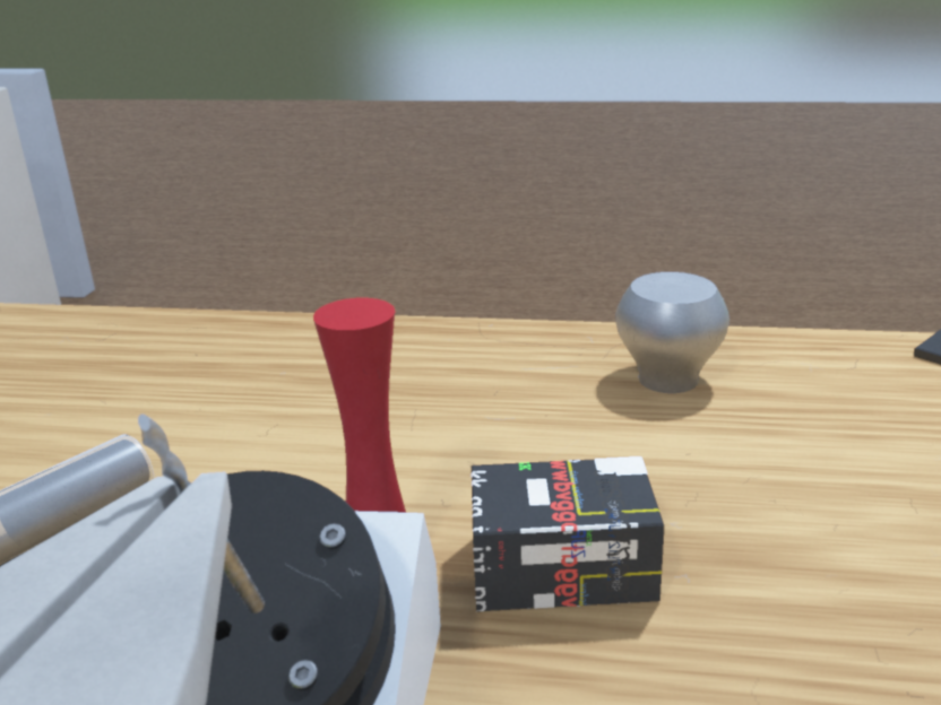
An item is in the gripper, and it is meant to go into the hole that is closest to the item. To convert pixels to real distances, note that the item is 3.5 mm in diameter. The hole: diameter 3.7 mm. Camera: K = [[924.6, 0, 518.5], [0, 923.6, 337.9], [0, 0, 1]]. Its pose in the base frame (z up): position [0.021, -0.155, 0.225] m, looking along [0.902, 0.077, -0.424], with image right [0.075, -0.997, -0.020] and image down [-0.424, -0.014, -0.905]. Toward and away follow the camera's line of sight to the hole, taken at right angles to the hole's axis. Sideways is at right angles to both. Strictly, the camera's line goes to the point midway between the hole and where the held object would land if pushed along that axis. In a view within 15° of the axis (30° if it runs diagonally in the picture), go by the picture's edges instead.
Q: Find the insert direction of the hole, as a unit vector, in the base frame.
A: [0.41, 0.00, -0.91]
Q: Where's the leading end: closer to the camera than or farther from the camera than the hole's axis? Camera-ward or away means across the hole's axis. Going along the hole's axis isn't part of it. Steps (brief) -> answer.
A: Leading end at (256, 605), hole at (278, 632)
Gap along the axis ≈ 20.9 mm
Pushed straight in, it lands at (282, 647)
Its miss has a component of 14.4 px closer to the camera
Scale that way ≈ 4.13 px/mm
Offset = 14.4 / 4.13 = 3.5 mm
Final answer: Closer
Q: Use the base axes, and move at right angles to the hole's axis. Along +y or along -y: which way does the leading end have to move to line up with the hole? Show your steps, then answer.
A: Move right ≈ 1.0 mm, along [0.59, -0.76, 0.27]
Move farther from the camera ≈ 3.5 mm, along [0.69, 0.65, 0.31]
y: 1.0 × -0.76 + 3.5 × 0.65 = 1.5 mm
Final answer: +y
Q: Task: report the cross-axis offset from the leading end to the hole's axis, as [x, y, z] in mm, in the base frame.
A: [3.0, 1.5, 1.4]
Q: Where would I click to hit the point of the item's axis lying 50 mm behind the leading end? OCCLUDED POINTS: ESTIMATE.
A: (171, 468)
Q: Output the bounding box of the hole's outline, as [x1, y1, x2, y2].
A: [270, 624, 287, 640]
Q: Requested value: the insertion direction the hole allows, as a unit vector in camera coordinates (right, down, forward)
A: [0.05, 0.65, 0.76]
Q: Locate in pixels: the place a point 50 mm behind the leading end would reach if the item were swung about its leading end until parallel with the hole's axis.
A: (171, 468)
